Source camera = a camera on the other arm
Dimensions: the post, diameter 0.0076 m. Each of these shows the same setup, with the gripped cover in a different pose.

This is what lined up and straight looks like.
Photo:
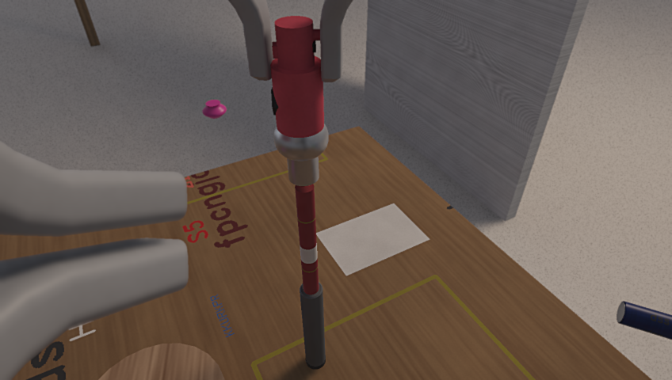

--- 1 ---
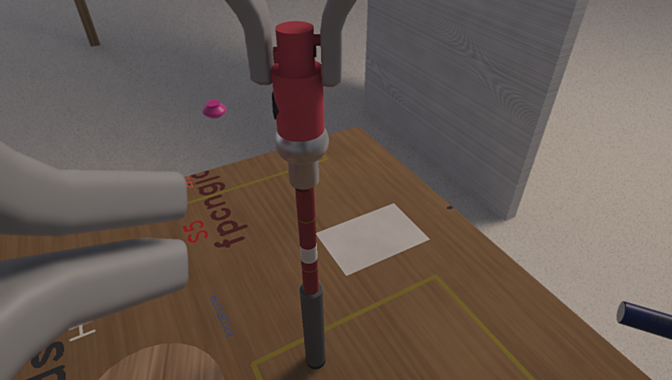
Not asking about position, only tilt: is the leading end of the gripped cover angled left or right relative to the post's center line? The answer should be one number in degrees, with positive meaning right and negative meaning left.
-0.1
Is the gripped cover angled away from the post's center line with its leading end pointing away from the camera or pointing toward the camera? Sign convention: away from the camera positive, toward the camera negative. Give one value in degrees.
0.1
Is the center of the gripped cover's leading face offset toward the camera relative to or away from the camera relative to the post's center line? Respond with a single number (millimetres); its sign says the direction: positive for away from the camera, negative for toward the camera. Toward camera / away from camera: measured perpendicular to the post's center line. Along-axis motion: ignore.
0.0
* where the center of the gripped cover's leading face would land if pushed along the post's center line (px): (304,186)
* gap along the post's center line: 3.0 mm

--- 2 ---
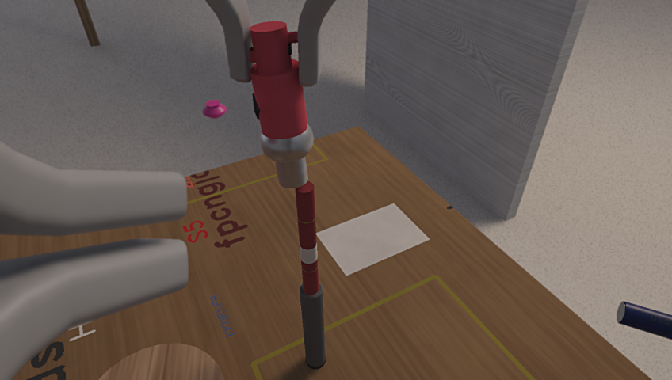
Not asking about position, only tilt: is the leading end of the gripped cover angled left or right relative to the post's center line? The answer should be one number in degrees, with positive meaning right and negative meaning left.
3.8
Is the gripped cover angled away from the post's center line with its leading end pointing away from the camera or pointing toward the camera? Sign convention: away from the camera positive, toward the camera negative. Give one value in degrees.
-3.5
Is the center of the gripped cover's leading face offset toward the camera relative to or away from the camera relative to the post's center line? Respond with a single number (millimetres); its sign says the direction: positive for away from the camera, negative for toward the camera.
2.0
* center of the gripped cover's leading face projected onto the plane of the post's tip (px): (293,184)
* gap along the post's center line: 2.1 mm

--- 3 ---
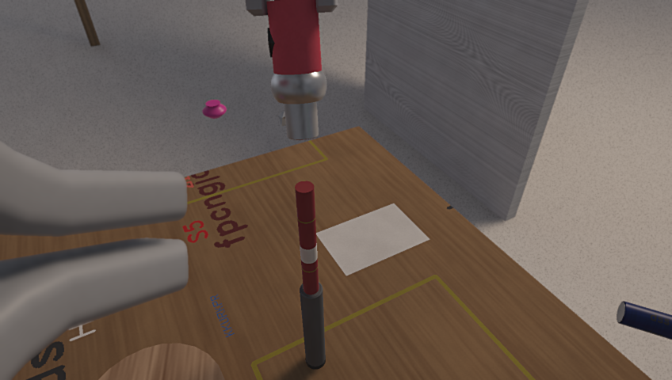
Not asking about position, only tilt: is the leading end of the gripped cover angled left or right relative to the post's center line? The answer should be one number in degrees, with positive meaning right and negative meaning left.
0.9
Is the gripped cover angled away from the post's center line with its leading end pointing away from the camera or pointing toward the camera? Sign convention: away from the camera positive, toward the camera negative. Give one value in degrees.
-16.7
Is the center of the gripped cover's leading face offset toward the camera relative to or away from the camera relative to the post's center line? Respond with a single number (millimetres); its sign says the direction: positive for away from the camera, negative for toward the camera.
3.2
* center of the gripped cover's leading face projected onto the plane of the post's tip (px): (305,181)
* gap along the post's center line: 21.5 mm

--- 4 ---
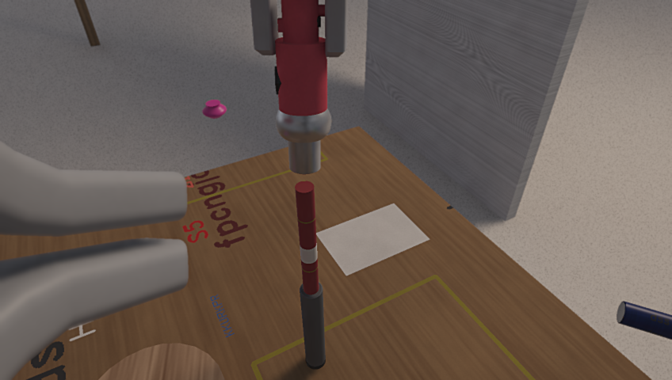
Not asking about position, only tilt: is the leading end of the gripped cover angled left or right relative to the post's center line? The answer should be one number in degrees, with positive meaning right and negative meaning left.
-1.6
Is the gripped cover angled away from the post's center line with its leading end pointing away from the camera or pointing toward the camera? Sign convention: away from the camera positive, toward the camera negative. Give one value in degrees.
-9.7
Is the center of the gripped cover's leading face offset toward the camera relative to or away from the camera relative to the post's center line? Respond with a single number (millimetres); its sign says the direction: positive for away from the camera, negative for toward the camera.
-2.1
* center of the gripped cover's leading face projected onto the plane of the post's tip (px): (306,189)
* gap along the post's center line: 10.8 mm

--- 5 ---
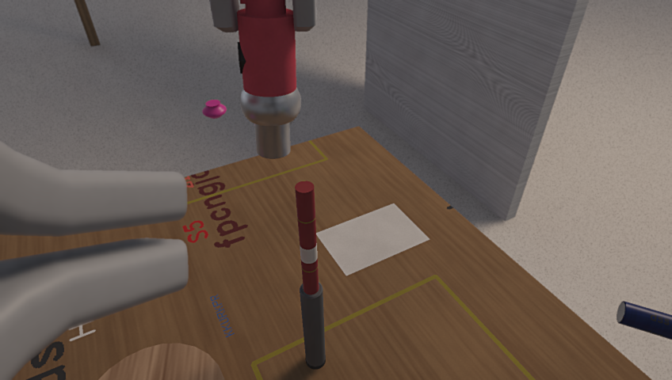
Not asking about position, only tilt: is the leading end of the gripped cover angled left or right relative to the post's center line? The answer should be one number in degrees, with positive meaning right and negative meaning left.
-2.7
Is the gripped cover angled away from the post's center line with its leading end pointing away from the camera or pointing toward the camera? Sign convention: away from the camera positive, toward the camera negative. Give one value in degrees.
-5.4
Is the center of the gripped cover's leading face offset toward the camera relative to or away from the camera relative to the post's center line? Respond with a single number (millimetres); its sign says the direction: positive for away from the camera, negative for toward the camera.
-5.9
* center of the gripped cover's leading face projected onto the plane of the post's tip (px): (279,198)
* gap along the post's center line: 21.7 mm

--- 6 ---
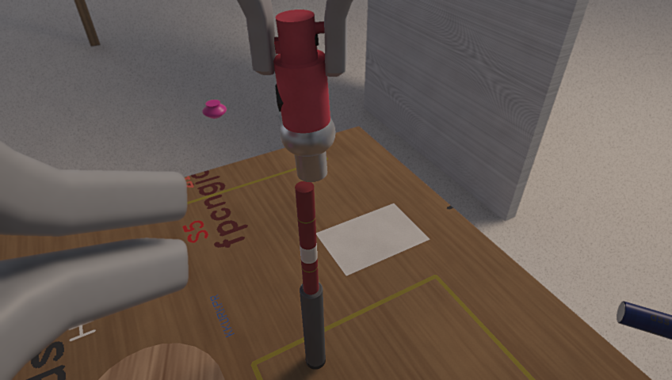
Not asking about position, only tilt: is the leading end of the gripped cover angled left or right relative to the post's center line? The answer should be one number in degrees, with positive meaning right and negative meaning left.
2.8
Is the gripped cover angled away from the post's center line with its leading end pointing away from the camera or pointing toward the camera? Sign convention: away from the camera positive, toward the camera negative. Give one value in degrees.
0.1
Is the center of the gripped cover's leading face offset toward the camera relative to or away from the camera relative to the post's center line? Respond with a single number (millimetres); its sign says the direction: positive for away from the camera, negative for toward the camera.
-0.5
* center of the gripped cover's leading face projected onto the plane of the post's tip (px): (313,186)
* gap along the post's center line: 6.7 mm

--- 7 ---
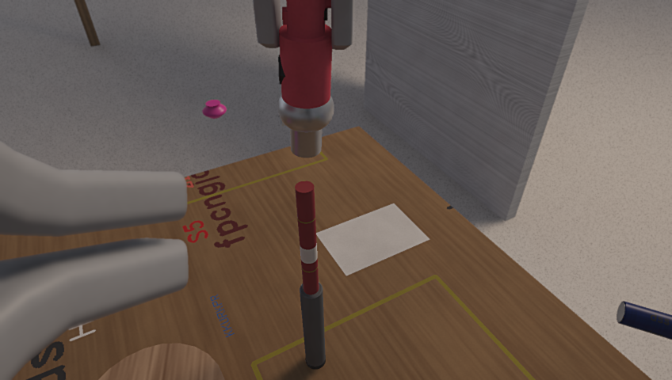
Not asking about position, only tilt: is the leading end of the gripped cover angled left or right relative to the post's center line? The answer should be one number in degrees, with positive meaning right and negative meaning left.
-2.6
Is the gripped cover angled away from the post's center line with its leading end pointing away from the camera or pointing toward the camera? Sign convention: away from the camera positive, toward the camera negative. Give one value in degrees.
4.2
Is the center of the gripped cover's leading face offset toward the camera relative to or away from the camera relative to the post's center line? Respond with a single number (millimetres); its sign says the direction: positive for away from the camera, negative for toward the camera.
4.9
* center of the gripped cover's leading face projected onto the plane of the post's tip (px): (307,179)
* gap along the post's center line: 14.6 mm
